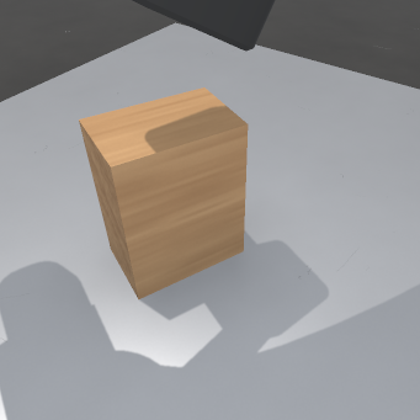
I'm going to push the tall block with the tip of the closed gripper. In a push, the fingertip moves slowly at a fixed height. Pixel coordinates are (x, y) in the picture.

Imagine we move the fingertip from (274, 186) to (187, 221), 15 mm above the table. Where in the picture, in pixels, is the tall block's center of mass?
(171, 193)

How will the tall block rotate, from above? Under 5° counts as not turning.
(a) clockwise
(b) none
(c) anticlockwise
b
